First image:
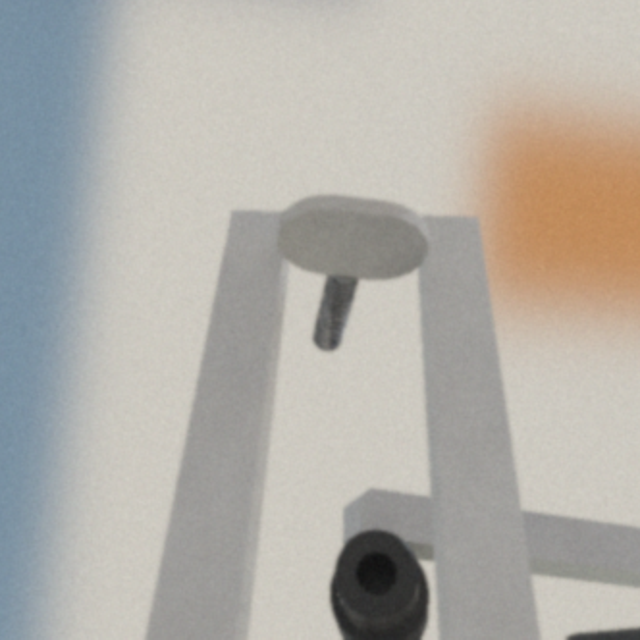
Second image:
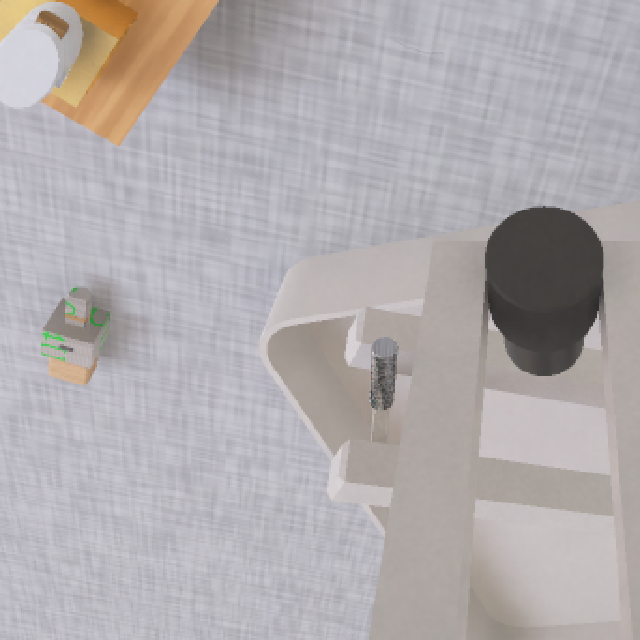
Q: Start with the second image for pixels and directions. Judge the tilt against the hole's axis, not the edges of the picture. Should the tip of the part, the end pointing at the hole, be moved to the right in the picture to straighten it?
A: No
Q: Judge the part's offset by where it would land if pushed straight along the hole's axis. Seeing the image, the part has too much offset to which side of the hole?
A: The left
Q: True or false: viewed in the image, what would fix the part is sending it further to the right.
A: True
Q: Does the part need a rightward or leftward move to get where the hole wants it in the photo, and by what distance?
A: Rightward, 22.6 mm
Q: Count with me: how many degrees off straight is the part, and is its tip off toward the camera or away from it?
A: 10 degrees, away from the camera.
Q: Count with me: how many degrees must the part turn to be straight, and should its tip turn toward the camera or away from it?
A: 10 degrees, toward the camera.
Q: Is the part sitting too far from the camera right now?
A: Yes
